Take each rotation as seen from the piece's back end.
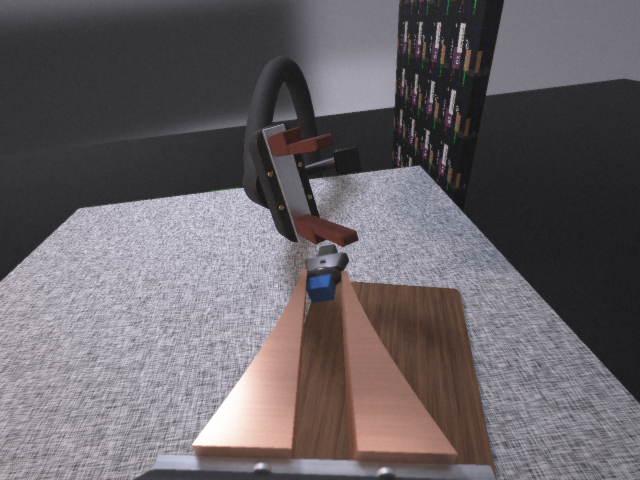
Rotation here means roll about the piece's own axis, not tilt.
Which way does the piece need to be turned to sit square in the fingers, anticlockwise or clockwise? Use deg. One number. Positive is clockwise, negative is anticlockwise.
19
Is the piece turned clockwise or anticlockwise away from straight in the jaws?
anticlockwise
